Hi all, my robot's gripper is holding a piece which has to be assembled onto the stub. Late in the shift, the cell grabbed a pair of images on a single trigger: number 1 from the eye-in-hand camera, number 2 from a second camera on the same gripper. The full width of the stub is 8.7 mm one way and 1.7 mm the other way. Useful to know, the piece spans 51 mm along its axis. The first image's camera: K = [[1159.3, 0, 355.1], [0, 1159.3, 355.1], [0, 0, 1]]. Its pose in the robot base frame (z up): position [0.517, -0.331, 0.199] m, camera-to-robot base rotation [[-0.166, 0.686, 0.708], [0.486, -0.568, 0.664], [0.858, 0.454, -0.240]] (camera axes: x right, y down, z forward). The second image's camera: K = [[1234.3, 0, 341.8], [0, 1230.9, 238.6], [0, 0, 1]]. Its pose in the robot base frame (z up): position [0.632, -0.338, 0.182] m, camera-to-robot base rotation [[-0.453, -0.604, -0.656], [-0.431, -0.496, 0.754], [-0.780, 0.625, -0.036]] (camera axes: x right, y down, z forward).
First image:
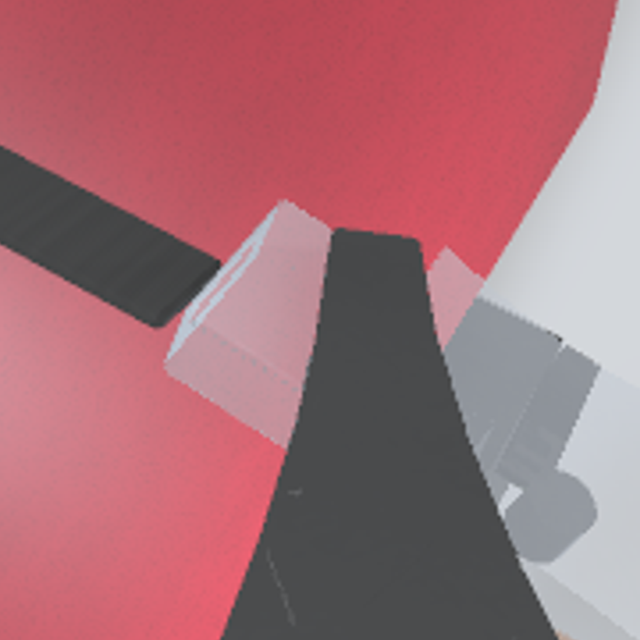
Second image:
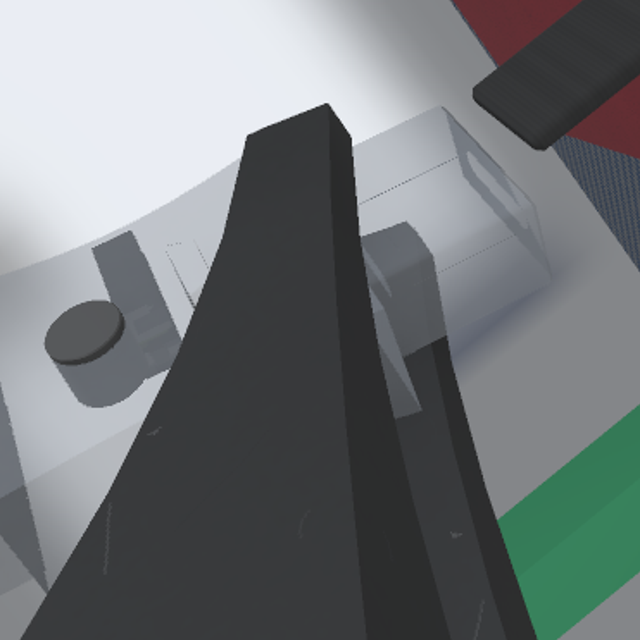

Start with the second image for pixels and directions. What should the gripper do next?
Tilt the piece's tail end 12 degrees toward the bottom of the picture and 5 degrees to the far side, pivoting on its leading end. Shift the piece 3 mm toward the top of the picture and 2 mm to the near side. Then guide it straight on.

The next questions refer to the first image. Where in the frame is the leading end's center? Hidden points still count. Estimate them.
(223, 281)

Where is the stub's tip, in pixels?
(193, 296)

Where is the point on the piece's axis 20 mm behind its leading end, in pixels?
(459, 433)

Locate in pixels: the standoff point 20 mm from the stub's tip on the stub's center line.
(426, 421)

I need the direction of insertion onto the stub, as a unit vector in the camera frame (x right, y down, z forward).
[-0.86, -0.45, 0.24]

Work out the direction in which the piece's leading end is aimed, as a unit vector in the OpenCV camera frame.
[-0.84, -0.54, 0.03]

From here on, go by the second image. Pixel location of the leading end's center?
(496, 189)

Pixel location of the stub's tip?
(502, 122)

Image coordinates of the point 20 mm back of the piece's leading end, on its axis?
(233, 318)

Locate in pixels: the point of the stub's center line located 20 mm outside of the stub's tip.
(269, 308)

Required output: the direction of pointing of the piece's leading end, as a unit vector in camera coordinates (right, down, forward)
[0.89, -0.44, 0.11]

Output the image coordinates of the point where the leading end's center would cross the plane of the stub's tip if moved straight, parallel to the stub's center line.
(528, 163)

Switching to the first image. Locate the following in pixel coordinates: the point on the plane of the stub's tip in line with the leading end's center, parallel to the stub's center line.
(191, 263)

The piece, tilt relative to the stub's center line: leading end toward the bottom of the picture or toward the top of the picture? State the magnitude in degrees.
5 degrees up

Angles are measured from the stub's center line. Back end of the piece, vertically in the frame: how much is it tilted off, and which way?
5°, down
